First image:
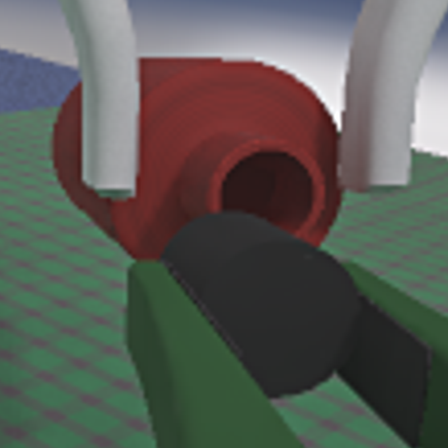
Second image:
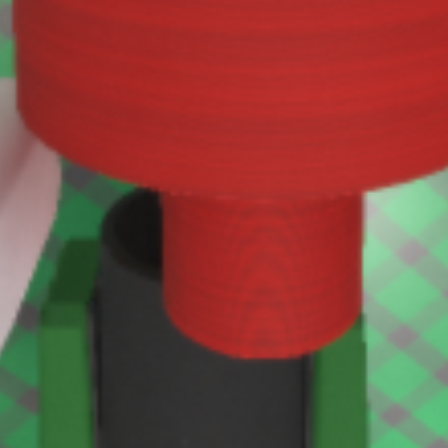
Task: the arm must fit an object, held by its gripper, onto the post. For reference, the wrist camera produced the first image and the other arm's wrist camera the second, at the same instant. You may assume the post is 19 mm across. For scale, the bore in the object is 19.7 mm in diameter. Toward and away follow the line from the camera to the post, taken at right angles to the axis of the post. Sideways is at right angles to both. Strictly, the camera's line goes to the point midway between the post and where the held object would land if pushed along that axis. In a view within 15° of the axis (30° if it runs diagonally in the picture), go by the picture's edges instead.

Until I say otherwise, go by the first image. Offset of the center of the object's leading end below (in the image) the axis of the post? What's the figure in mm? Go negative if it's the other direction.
15
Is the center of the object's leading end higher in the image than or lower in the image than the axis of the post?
Lower
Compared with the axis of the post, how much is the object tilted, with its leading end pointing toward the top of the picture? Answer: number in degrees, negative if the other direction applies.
1
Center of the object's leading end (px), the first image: (224, 278)
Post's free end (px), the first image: (266, 197)
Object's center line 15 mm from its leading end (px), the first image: (252, 300)
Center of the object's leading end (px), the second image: (204, 222)
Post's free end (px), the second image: (262, 294)
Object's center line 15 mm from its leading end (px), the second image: (203, 344)
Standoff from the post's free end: 0 mm
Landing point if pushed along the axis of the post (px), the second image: (204, 219)
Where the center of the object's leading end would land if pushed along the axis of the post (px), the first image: (223, 278)
